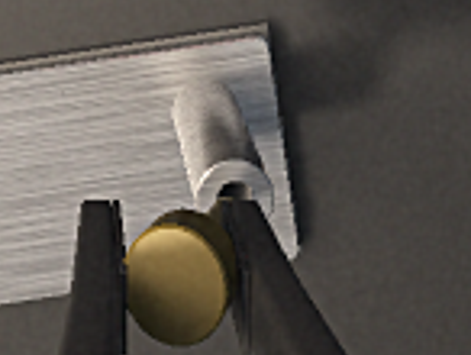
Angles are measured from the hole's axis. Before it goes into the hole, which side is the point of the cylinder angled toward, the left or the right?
It's angled toward the right.
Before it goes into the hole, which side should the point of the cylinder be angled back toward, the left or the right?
It should be angled back toward the left.
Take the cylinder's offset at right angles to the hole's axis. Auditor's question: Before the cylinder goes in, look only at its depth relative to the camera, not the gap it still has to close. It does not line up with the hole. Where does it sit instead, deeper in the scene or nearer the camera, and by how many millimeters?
Nearer the camera, 2.4 mm
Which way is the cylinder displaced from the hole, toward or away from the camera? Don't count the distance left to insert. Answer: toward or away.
toward
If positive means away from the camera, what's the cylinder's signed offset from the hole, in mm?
-2.4 mm
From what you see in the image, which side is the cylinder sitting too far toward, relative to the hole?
The left
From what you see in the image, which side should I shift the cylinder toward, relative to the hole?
The right
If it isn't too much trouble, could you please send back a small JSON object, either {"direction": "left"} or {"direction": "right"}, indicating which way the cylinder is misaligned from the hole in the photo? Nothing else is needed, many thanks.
{"direction": "left"}
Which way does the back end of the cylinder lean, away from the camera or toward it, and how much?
Toward the camera, 21 degrees.
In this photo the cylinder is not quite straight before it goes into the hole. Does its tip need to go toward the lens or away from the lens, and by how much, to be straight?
Toward the lens, 21°
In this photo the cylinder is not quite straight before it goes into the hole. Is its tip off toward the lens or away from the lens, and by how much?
Away from the lens, 21°
